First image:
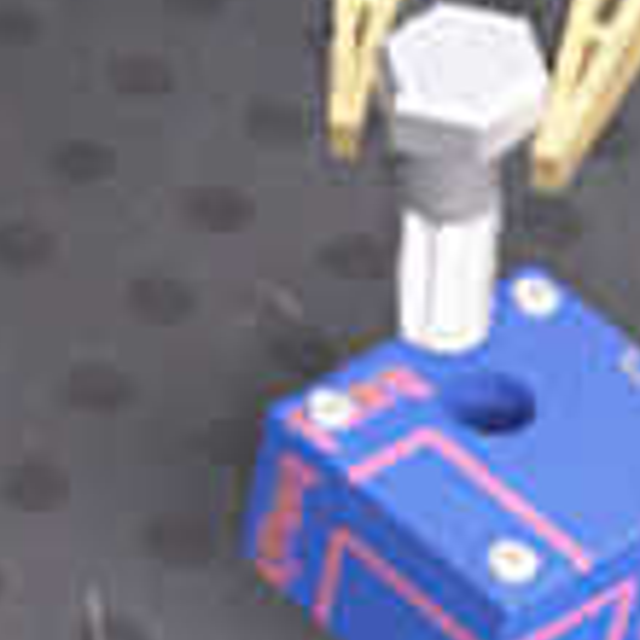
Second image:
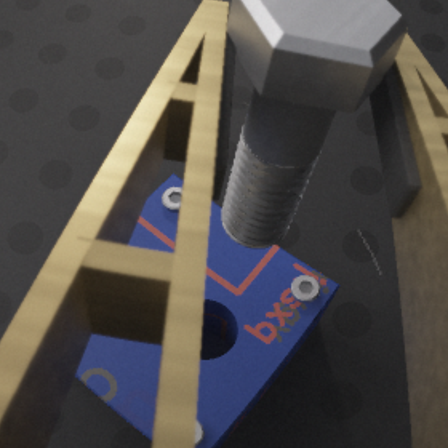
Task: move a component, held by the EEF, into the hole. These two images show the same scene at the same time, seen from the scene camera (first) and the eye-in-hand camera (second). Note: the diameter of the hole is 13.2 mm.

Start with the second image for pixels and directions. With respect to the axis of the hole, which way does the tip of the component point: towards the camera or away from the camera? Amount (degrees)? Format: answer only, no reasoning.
towards, 6°

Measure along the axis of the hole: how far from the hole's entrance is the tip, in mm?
24.6 mm

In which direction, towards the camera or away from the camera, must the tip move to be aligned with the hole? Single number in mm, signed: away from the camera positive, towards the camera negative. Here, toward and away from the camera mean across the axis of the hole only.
-13.4

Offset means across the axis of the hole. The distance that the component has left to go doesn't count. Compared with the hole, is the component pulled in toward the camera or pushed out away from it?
Pushed out

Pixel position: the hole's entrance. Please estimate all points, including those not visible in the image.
x=204, y=329

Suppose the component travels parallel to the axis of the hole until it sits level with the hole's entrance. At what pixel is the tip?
x=245, y=273

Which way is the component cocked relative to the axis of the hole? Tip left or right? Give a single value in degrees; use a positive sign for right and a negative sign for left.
-6

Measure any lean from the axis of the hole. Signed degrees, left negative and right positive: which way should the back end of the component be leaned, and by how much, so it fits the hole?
-6°

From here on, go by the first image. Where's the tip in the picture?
x=443, y=319

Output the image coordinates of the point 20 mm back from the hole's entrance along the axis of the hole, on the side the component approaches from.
x=514, y=294

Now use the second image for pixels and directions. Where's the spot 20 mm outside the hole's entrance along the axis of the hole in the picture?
x=204, y=297

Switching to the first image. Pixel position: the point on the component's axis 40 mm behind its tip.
x=457, y=99

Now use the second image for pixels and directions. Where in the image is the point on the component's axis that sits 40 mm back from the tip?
x=311, y=46

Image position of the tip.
x=254, y=221

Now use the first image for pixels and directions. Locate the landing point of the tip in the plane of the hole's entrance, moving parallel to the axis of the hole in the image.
x=412, y=453

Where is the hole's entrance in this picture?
x=488, y=402
